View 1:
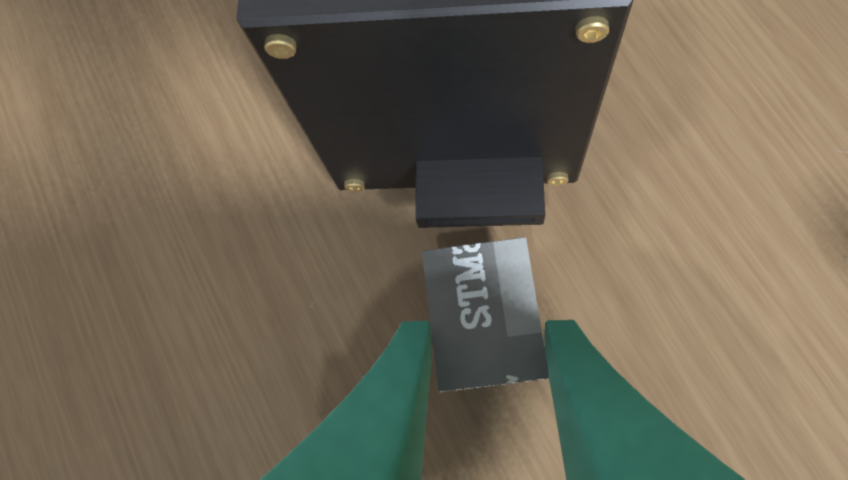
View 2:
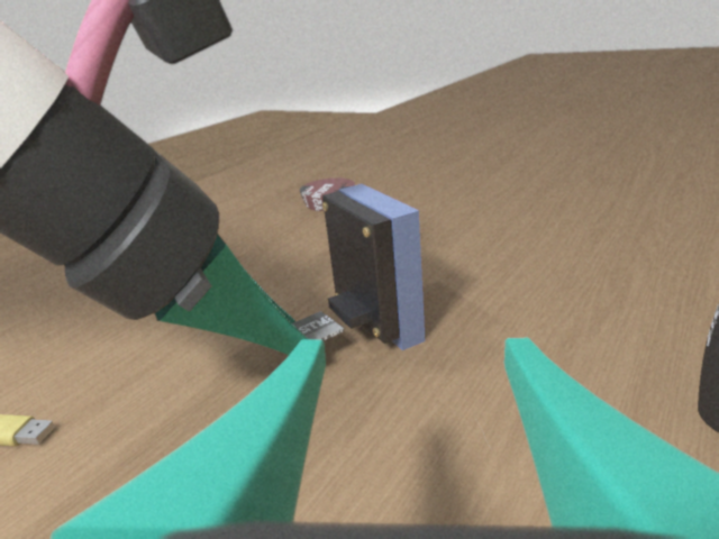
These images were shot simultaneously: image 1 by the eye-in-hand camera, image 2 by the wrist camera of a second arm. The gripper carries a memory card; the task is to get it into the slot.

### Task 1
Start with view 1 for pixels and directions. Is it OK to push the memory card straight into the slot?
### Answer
Not yet. Tilt the memory card's tail end 7° left, pivoting on its leading end. Move the memory card 2 mm right and 4 mm towards the camera. Then guide it straight in.
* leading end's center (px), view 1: (473, 244)
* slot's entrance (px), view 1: (480, 221)
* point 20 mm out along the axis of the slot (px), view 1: (481, 308)
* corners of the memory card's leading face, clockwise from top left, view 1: (421, 250), (525, 236), (525, 239), (422, 253)
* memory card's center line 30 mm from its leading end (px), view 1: (492, 376)
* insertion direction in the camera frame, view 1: [0.01, -0.95, 0.30]
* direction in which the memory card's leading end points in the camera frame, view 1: [-0.11, -0.95, 0.30]
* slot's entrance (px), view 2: (338, 313)
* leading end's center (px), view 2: (331, 320)
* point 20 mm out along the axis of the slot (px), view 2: (306, 324)
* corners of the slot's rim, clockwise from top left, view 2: (329, 302), (348, 320), (348, 324), (330, 306)
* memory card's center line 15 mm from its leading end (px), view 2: (309, 330)
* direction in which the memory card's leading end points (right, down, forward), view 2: [0.81, -0.34, 0.48]
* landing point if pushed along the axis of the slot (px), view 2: (338, 318)
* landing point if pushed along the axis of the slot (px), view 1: (473, 227)
